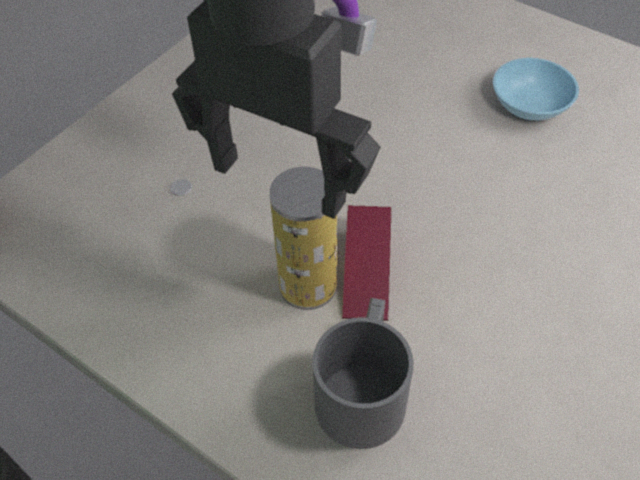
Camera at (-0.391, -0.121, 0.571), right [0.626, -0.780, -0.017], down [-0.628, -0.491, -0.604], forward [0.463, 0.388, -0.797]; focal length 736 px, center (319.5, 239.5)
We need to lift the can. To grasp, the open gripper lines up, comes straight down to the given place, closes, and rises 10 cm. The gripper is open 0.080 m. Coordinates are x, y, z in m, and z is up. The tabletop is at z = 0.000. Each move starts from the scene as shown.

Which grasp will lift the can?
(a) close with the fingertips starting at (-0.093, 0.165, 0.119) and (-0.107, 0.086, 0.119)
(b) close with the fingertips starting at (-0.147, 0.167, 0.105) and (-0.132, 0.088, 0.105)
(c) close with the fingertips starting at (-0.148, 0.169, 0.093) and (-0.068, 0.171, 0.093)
(a)

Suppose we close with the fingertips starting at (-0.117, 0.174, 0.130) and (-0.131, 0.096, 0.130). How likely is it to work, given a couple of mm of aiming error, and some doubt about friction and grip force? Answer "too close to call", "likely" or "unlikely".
too close to call

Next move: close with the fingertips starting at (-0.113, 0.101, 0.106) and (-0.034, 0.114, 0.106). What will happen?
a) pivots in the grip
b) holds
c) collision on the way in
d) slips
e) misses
c

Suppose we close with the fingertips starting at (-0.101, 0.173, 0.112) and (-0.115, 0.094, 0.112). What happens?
It's held firmly, and lifts cleanly.

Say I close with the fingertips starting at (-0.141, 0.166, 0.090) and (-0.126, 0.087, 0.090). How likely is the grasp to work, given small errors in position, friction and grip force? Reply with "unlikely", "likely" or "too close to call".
unlikely

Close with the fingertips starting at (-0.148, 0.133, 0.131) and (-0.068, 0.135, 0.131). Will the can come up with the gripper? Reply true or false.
true

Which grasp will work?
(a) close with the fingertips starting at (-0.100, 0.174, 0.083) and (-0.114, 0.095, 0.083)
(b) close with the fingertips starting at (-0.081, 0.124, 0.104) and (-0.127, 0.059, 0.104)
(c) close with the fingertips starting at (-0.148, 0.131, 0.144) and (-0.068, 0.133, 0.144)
(a)

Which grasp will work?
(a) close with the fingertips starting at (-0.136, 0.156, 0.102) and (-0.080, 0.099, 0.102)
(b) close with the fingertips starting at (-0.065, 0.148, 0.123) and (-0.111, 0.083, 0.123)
(a)

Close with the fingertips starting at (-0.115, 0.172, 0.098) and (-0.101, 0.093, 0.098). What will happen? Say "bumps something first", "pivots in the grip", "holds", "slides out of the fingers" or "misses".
holds
